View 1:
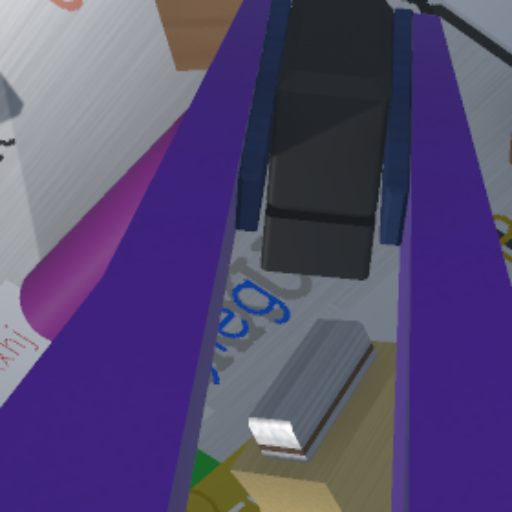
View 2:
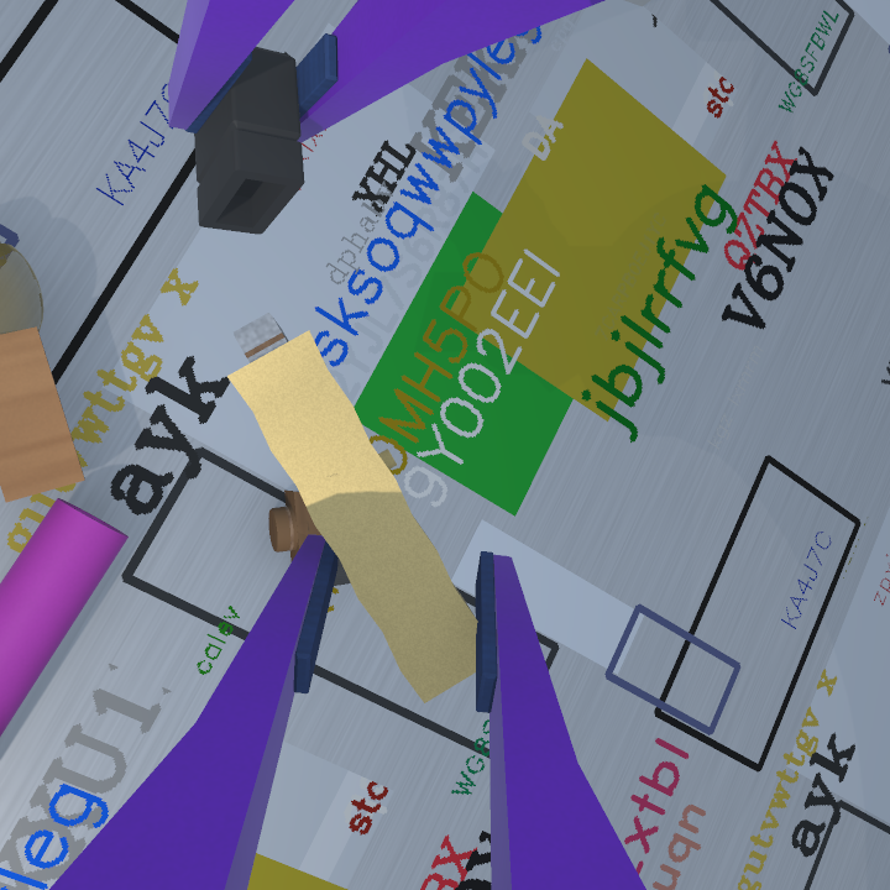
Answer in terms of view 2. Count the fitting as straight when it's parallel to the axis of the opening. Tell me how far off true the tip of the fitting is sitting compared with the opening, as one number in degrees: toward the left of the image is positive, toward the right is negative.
27°

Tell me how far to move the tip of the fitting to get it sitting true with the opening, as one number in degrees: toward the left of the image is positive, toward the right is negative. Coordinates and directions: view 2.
-27°

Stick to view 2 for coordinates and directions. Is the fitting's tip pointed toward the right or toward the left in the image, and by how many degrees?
Toward the left, 27°

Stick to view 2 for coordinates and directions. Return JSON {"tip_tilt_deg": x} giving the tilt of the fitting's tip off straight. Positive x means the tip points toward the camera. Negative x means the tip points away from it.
{"tip_tilt_deg": 8}
